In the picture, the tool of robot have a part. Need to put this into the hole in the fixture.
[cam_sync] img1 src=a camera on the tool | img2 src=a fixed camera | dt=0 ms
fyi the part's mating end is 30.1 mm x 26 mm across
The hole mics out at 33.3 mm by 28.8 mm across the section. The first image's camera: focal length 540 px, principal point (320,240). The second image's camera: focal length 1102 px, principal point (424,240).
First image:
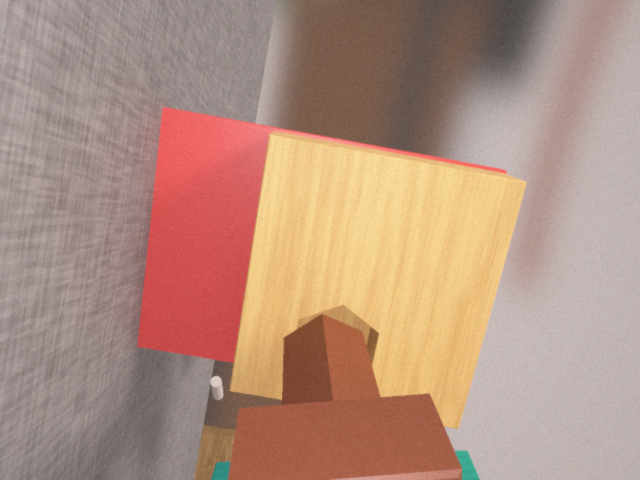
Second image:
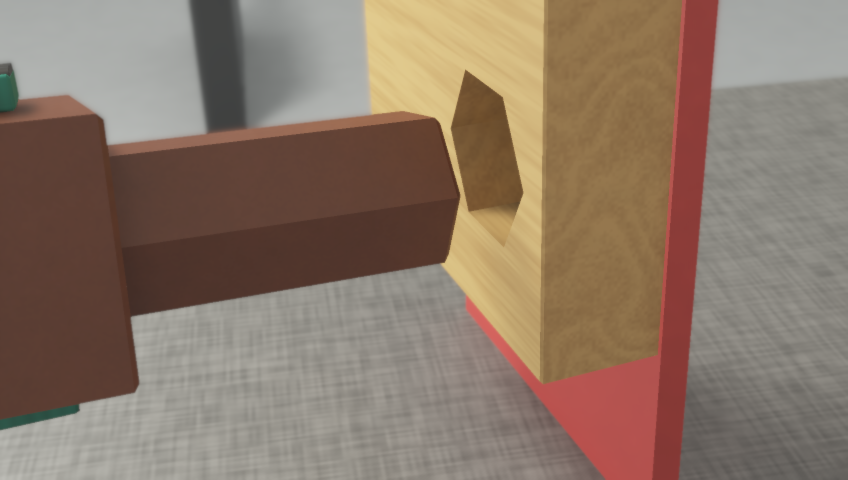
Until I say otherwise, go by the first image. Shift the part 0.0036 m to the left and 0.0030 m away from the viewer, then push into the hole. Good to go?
No. That move goes the wrong way. Swing the part's rear end 3° to the left and 3° toward the viewer, pivoting on its leading end. Turn it 14° clockwise, as seen from its rear end. Move the part 0.0036 m to the right and 0.0030 m away from the viewer. Then slide it straight in.
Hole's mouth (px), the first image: (334,347)
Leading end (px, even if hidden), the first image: (324,352)
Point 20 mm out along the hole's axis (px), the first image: (335,375)
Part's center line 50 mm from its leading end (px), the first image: (336,453)
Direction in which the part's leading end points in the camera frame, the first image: [-0.05, -0.30, 0.95]
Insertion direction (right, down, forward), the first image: [0.01, -0.24, 0.97]
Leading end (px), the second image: (429,184)
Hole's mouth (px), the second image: (484,158)
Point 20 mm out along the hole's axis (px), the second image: (380,177)
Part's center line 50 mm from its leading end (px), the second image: (153,224)
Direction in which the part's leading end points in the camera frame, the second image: [0.92, -0.15, 0.36]
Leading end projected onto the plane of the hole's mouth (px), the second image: (480,174)
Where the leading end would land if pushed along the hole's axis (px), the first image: (324,340)
